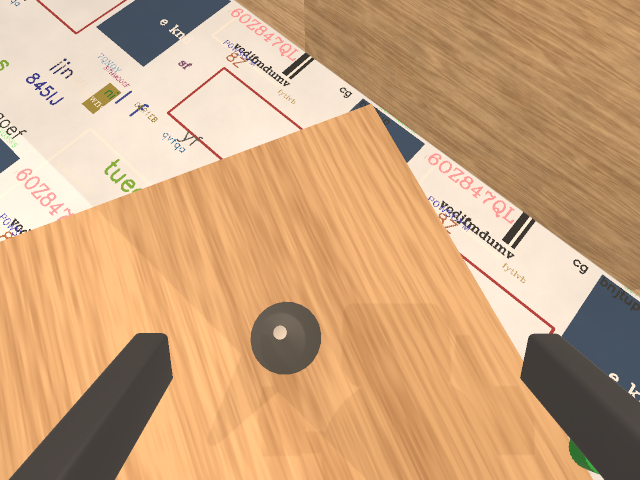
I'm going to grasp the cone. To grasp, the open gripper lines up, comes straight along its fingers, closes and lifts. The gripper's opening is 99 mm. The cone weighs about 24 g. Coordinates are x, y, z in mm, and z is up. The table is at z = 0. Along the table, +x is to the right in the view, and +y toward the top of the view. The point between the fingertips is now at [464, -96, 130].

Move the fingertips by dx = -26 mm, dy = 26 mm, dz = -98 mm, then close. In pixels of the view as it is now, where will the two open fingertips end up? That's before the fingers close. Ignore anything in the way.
[195, 307] and [372, 307]

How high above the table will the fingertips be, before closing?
32 mm

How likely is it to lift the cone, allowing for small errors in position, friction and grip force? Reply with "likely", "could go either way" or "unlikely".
unlikely

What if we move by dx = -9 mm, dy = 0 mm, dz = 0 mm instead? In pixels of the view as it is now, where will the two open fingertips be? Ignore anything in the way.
[137, 355] and [490, 355]

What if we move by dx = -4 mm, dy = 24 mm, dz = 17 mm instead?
[144, 254] and [528, 256]
